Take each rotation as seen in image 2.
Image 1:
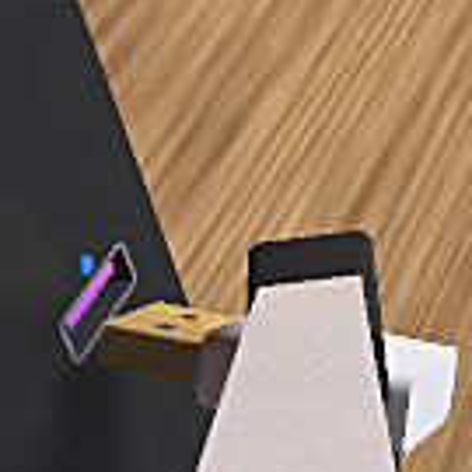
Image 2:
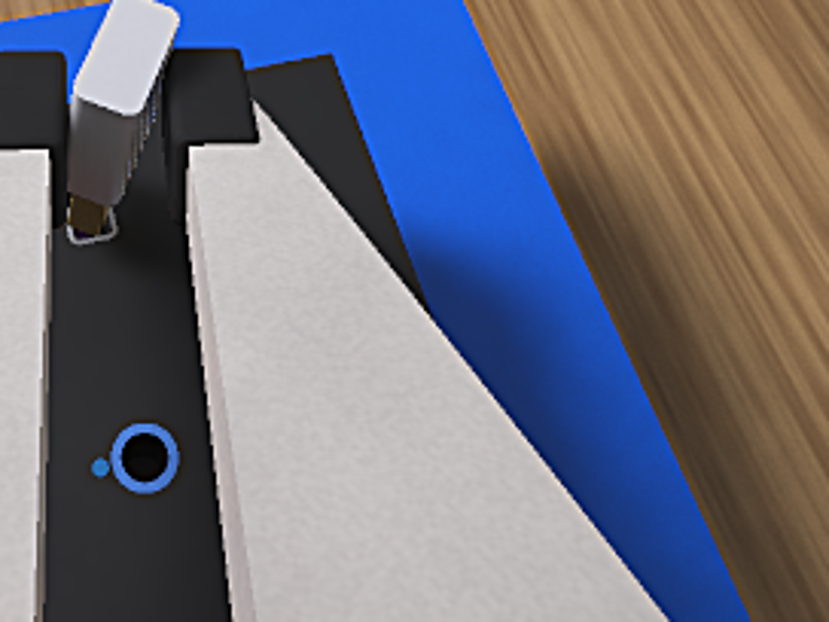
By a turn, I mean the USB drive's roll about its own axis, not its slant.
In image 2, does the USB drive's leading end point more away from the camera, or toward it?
away

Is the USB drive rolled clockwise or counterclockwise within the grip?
clockwise

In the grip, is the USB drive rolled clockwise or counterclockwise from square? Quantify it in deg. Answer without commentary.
clockwise, 22°
